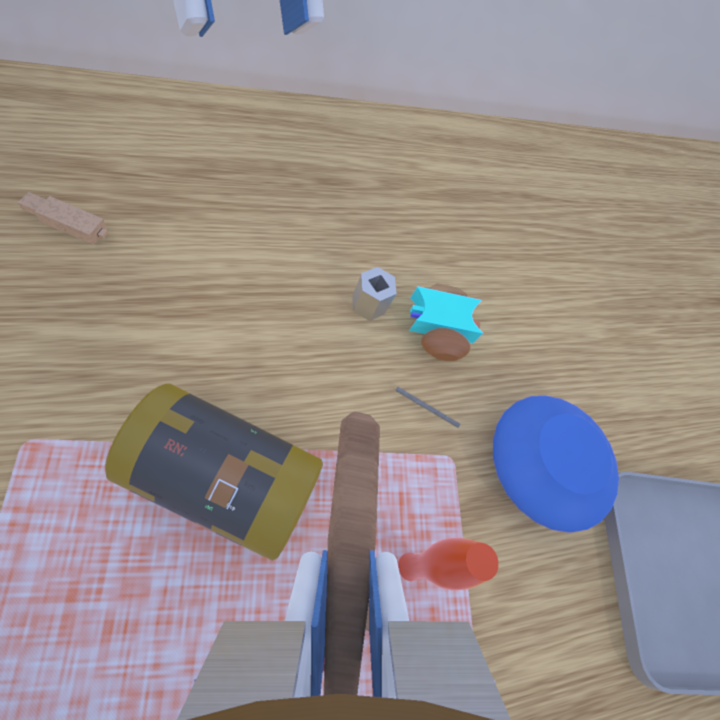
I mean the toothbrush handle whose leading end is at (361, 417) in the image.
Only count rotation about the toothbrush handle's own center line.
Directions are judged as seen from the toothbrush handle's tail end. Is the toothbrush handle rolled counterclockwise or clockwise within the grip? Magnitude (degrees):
clockwise, 15°
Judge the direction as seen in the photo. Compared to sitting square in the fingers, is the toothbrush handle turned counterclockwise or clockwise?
clockwise
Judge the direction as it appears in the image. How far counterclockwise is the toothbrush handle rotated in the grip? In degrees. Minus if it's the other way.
-15
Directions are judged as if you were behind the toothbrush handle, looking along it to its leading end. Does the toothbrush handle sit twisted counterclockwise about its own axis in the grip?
no
